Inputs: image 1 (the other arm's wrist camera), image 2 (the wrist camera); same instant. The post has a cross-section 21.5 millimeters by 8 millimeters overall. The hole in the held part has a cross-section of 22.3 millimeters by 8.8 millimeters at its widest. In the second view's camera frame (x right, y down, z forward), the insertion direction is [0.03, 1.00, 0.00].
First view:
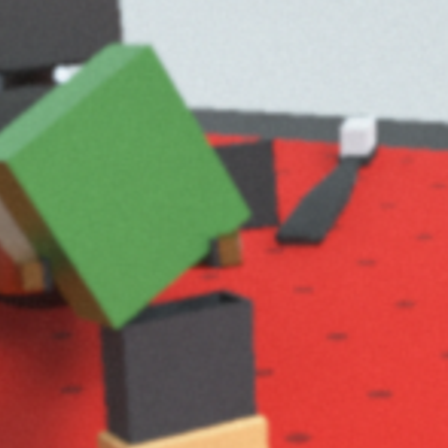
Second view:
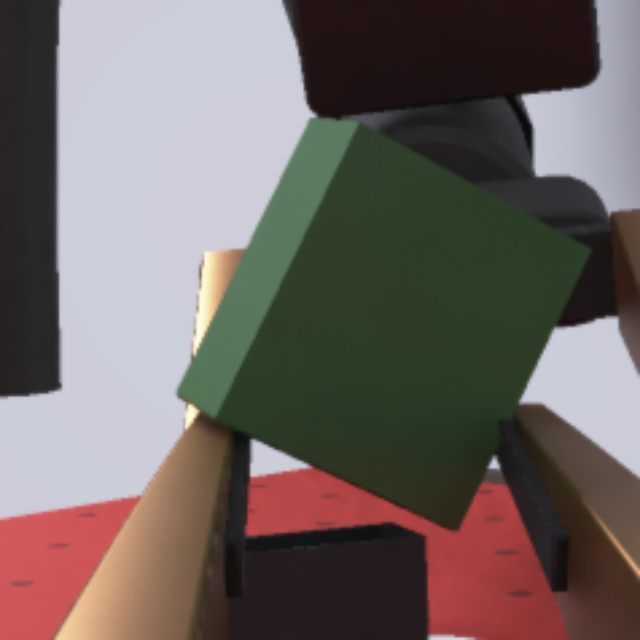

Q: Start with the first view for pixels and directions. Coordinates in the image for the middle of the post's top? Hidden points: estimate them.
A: [175, 307]
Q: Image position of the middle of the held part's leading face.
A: [164, 268]
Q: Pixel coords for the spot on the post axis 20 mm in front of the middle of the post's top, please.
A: [169, 170]
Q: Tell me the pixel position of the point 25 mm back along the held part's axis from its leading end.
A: [73, 123]
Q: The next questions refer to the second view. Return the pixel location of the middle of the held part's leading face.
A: [314, 464]
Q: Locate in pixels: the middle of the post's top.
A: [298, 539]
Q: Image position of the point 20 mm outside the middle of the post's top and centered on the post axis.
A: [290, 318]
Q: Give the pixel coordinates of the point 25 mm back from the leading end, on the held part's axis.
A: [432, 218]
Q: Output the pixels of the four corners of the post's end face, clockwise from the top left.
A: [170, 543], [391, 521], [426, 535], [196, 559]
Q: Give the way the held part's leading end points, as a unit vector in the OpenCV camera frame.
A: [-0.44, 0.90, -0.08]
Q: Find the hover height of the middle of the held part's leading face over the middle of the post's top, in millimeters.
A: 6.5 mm
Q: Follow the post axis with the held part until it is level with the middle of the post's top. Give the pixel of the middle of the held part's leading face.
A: [316, 535]
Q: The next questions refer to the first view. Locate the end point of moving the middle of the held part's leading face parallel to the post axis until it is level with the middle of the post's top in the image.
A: [166, 311]
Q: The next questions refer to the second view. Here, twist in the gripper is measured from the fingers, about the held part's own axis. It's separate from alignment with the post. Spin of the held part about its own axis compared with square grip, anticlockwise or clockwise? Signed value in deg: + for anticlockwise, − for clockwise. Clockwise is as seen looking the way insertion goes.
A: 21.9
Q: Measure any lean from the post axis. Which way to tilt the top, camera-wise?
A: Toward the camera.
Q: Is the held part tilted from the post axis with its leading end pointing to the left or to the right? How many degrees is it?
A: left, 27.8°
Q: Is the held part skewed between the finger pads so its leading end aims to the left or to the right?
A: left
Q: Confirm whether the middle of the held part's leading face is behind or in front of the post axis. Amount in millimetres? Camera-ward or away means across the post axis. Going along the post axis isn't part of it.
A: behind, 1.9 mm
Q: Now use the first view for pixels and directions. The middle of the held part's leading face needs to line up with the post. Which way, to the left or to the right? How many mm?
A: right, 1.4 mm
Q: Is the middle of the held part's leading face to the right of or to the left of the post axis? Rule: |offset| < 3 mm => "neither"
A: neither
